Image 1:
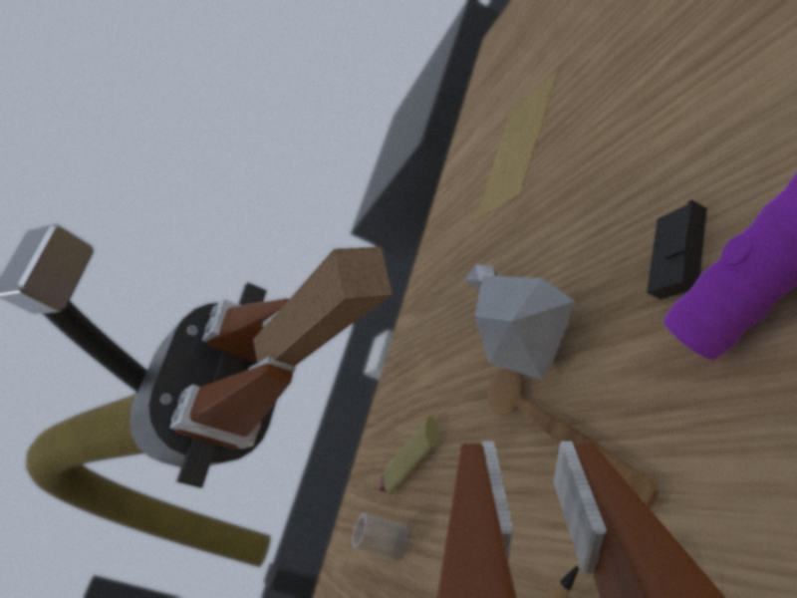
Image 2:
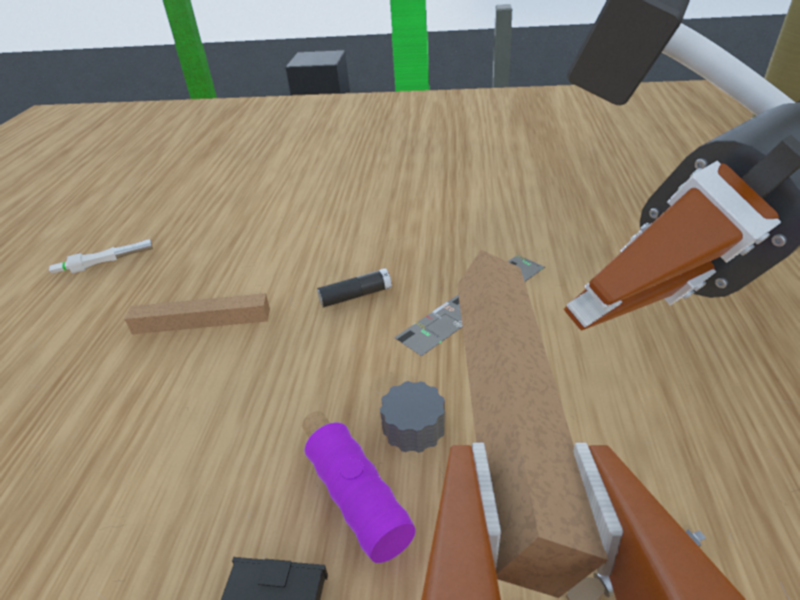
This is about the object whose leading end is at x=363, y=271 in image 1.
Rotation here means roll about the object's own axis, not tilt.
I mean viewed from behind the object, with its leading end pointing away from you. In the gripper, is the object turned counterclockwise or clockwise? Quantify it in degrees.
clockwise, 27°
